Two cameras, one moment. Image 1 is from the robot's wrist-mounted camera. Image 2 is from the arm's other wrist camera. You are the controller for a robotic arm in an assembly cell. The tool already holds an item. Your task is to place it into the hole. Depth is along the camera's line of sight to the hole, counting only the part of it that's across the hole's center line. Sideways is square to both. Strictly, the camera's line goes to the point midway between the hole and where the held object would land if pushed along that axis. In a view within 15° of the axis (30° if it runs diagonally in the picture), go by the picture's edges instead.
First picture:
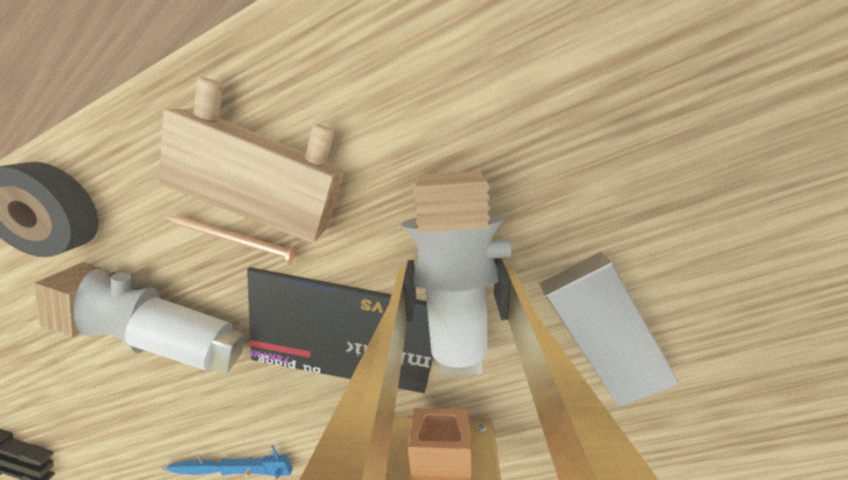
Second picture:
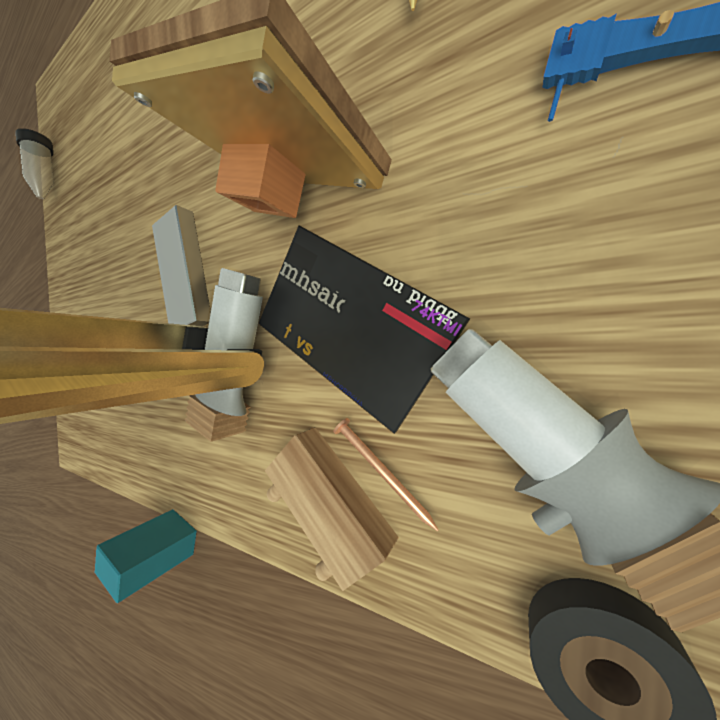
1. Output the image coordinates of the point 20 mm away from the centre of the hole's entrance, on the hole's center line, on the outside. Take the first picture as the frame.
(437,389)
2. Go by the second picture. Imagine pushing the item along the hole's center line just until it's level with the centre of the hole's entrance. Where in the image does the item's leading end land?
(254,210)
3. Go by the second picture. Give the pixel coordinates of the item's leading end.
(242,273)
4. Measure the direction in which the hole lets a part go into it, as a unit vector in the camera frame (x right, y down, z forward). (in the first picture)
[0.06, 0.92, 0.38]
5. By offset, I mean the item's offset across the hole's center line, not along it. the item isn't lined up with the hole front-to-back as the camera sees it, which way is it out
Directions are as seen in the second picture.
back, away from the camera
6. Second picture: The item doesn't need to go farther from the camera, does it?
No, it doesn't.
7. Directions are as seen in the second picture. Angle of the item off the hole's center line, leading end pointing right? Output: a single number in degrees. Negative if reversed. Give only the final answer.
-0.7
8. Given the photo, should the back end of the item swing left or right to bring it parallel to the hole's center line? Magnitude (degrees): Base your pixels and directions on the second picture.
0.7 degrees left
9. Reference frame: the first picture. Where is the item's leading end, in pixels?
(459,364)
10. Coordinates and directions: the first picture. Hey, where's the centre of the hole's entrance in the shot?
(439,427)
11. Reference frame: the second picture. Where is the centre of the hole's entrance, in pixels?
(256,205)
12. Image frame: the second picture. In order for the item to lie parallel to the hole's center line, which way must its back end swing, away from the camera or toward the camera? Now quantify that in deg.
0.9 degrees away
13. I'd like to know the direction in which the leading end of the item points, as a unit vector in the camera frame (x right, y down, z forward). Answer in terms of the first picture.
[0.08, 0.92, 0.38]
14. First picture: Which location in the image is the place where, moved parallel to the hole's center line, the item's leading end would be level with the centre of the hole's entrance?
(461,413)
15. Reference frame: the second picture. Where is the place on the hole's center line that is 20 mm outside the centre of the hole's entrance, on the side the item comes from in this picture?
(246,259)
